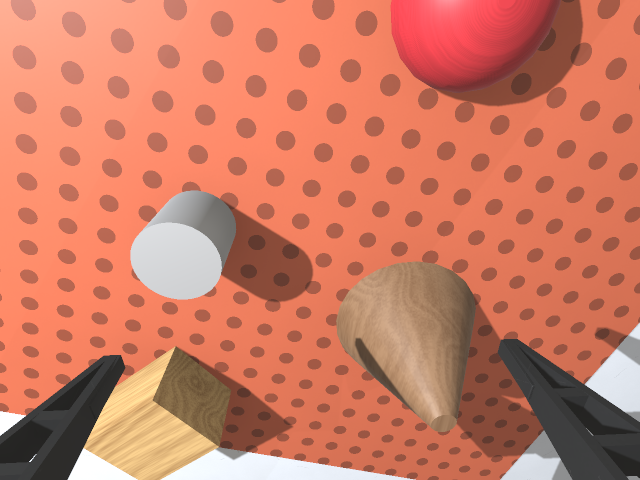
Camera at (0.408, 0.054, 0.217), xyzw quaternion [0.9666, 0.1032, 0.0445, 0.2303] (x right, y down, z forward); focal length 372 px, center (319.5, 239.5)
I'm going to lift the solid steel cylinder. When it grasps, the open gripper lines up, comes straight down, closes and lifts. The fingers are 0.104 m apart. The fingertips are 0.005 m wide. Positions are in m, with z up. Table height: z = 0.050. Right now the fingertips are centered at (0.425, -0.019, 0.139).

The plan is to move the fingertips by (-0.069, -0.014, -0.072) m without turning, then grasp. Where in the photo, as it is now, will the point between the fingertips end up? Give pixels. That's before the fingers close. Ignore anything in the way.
(151, 236)

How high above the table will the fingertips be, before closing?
0.017 m

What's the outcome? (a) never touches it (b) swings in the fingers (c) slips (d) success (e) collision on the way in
d
